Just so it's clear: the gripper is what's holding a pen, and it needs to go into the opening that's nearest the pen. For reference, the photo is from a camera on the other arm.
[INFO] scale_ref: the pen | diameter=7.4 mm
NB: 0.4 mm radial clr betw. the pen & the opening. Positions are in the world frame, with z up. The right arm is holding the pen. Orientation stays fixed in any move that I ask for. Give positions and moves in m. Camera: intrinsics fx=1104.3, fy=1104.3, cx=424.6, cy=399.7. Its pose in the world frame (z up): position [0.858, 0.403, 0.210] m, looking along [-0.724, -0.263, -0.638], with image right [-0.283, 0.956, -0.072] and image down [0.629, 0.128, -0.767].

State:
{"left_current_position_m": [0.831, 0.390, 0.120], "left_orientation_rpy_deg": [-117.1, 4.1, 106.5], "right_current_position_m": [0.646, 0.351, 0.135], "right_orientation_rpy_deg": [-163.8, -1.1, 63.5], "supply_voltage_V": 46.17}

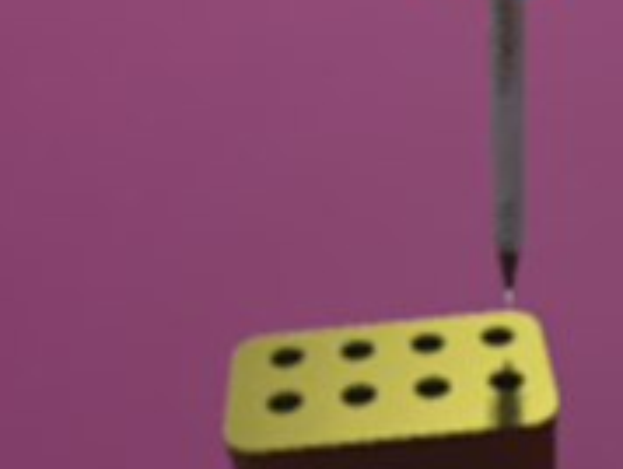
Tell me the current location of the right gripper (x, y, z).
[0.646, 0.351, 0.135]
